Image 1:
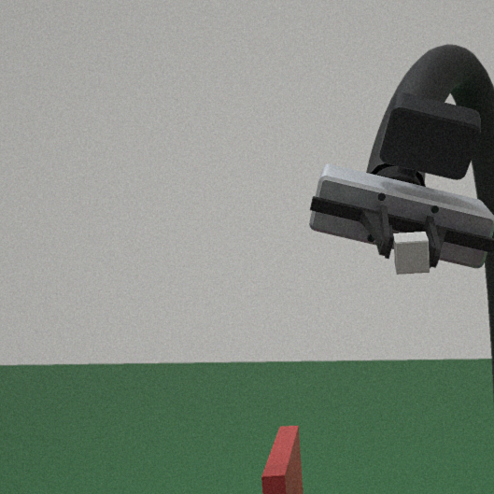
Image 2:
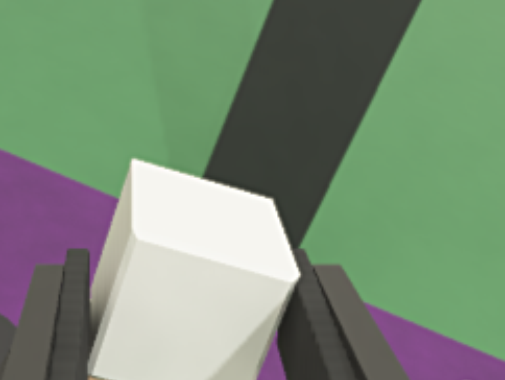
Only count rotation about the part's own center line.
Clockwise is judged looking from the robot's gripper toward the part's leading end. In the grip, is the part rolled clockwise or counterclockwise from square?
clockwise
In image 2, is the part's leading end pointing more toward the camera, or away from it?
away
